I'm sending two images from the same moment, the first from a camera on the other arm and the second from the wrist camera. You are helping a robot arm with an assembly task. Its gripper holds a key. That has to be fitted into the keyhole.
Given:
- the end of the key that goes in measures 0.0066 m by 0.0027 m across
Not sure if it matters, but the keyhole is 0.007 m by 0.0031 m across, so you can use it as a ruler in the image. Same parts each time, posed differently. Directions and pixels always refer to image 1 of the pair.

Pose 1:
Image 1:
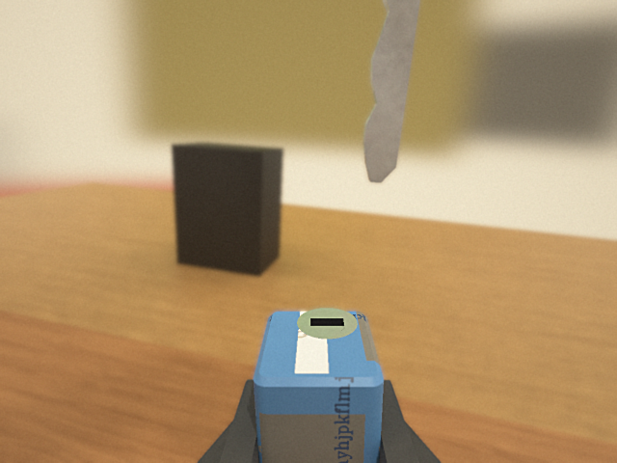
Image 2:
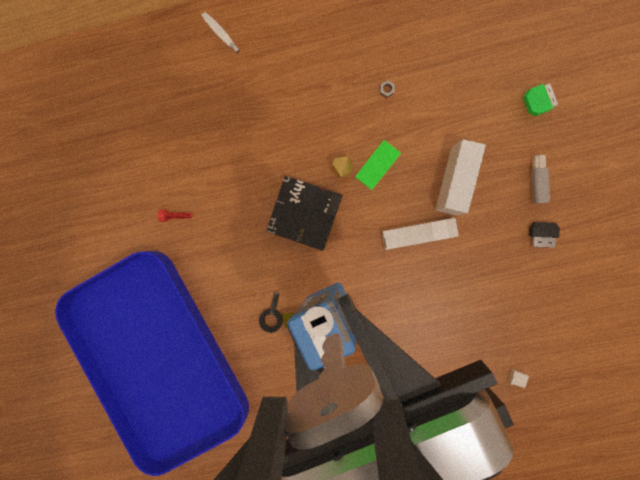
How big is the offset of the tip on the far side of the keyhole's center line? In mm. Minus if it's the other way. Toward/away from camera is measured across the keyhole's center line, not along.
-0.7
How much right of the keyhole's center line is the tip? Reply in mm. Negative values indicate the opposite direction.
8.7
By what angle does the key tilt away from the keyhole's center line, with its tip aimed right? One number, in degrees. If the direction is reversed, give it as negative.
-5
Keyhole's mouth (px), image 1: (327, 322)
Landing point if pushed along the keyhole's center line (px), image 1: (369, 326)
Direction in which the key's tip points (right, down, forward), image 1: [-0.06, 0.94, 0.33]
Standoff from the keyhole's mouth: 29.6 mm

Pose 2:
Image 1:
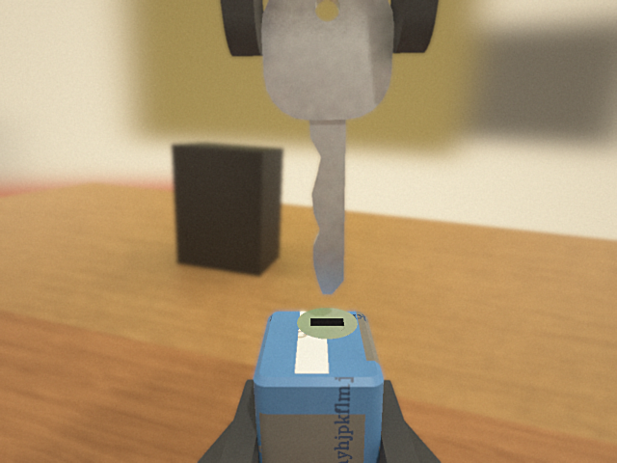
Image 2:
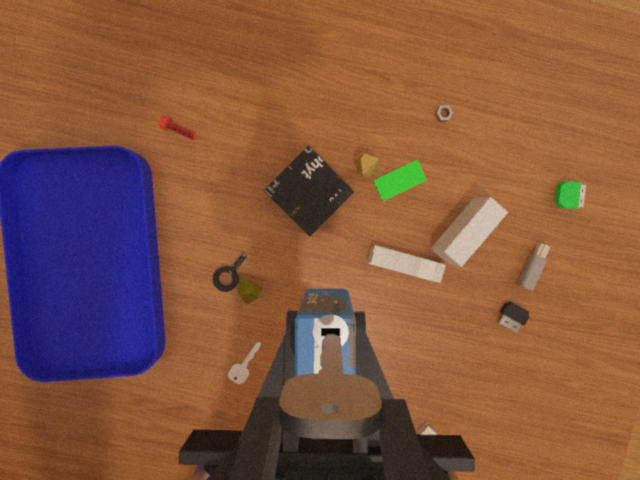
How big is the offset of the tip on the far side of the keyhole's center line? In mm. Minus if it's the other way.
0.0
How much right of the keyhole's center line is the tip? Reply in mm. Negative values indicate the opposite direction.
0.0
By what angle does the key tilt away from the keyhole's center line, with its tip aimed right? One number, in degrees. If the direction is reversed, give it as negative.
0
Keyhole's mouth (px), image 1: (327, 322)
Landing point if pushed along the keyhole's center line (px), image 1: (327, 322)
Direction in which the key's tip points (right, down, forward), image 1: [0.01, 0.96, 0.28]
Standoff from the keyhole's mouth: 7.0 mm

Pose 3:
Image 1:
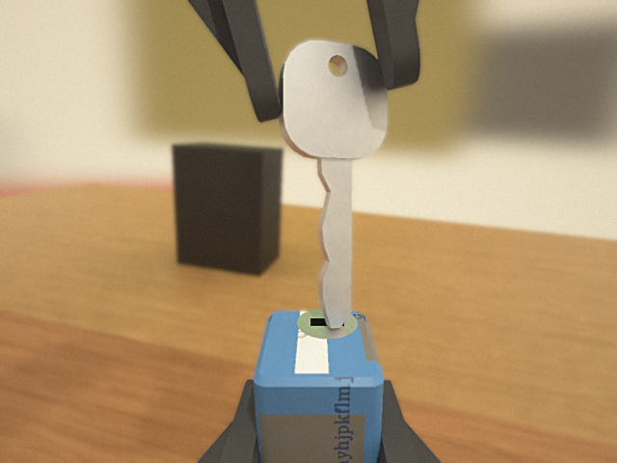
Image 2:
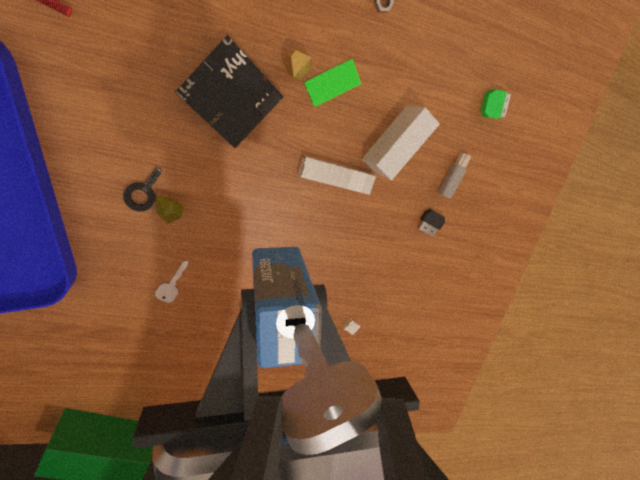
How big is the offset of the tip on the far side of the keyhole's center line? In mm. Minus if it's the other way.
-2.3
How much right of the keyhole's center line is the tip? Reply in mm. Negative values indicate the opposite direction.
1.3
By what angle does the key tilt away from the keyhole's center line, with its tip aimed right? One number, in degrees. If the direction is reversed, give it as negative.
0
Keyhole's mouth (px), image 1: (327, 322)
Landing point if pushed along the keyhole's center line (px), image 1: (333, 328)
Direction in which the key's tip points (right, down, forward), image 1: [0.00, 1.00, 0.06]
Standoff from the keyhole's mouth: 0.5 mm

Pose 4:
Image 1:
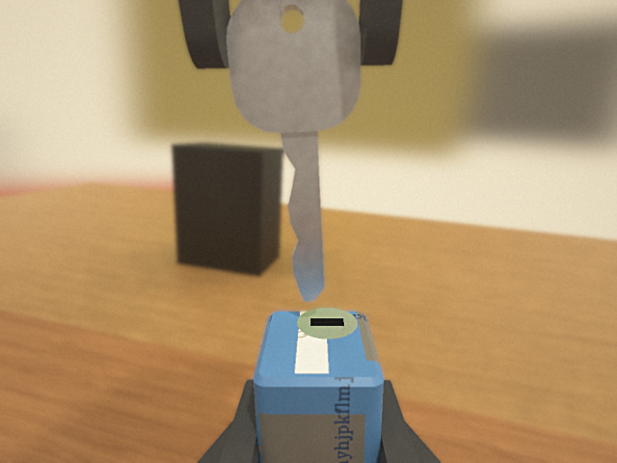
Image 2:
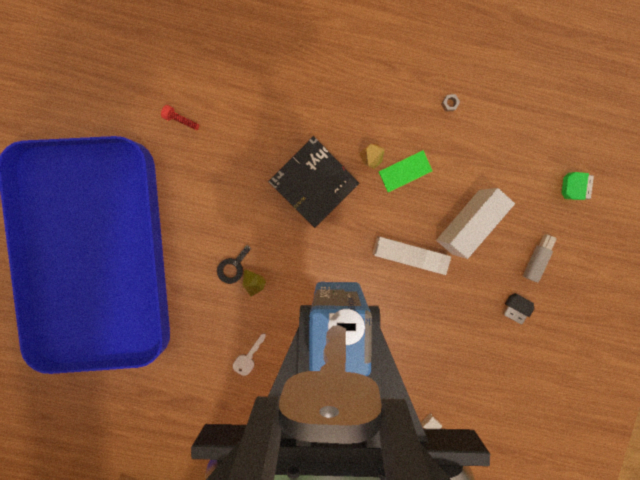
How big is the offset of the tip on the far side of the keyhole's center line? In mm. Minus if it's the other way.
0.8
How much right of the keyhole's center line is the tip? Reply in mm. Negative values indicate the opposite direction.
-3.7
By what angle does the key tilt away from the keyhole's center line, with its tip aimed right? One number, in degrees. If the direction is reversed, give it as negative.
2
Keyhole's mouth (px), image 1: (327, 322)
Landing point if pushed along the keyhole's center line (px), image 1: (309, 320)
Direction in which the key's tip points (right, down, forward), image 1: [0.05, 0.94, 0.32]
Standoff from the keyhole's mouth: 5.2 mm
